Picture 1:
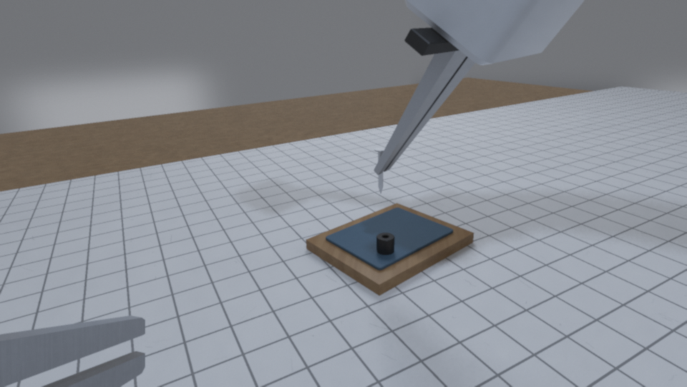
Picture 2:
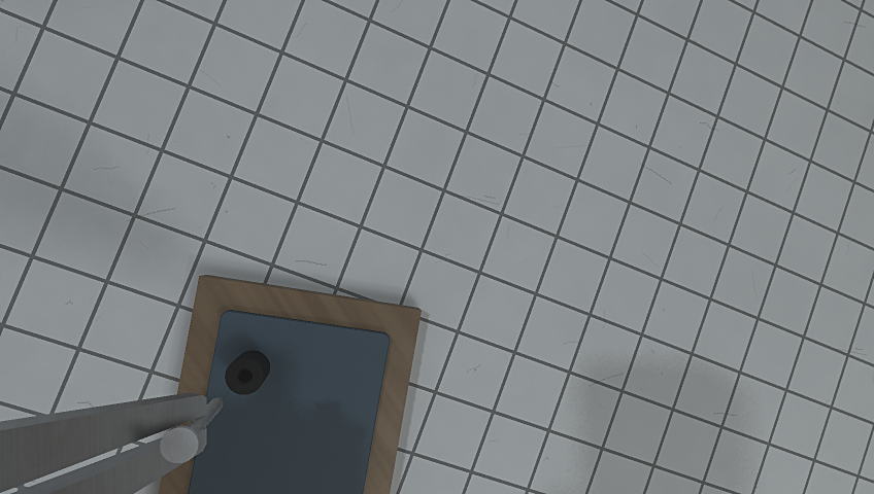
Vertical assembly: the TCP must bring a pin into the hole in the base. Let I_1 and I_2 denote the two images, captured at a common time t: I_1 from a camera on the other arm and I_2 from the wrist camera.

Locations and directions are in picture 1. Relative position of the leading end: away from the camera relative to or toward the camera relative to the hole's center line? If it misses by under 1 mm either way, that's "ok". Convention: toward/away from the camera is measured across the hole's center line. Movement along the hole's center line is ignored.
toward
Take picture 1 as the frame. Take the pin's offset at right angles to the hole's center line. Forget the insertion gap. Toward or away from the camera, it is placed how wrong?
Too much toward the camera
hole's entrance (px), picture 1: [385, 236]
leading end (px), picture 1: [380, 193]
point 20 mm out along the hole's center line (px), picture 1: [385, 209]
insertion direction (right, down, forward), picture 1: [0.04, 0.93, 0.37]
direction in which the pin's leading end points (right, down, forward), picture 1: [0.04, 0.93, 0.37]
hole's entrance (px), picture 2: [244, 376]
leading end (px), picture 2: [221, 398]
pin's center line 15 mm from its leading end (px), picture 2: [203, 419]
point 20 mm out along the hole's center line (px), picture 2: [227, 395]
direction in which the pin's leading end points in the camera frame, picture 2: [-0.16, 0.00, 0.99]
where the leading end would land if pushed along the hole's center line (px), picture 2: [249, 367]
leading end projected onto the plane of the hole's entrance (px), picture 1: [381, 237]
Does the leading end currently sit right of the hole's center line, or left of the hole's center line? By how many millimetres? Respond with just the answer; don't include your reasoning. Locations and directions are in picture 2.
1.7 mm right
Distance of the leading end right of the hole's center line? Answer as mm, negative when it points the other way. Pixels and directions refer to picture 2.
1.7
